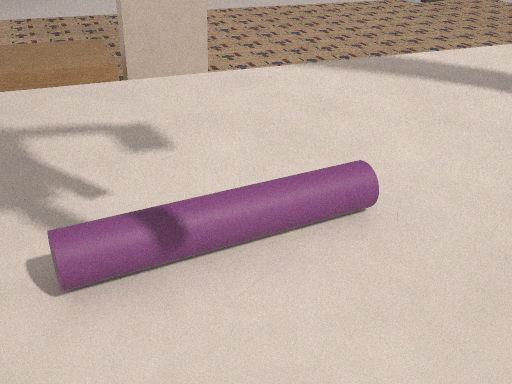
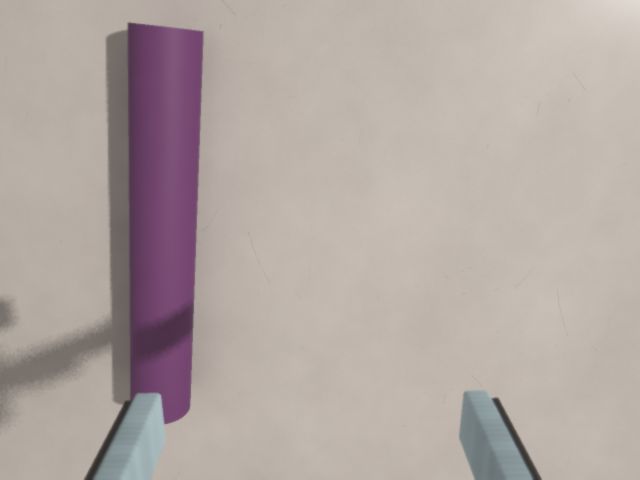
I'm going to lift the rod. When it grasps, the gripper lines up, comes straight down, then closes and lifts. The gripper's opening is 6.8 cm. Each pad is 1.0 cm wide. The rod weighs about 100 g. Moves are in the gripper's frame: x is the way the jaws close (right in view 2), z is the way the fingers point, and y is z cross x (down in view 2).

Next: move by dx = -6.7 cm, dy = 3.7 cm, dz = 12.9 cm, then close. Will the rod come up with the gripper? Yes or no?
Yes

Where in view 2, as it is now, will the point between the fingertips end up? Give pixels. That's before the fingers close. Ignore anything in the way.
(169, 309)

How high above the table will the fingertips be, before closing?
1.1 cm

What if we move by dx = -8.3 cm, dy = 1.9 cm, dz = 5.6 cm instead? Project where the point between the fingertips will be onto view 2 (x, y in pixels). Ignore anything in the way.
(64, 359)

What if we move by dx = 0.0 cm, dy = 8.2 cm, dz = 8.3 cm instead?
(312, 454)

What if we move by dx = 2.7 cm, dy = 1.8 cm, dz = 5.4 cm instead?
(393, 358)

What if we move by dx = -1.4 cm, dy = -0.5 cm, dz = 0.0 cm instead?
(250, 398)
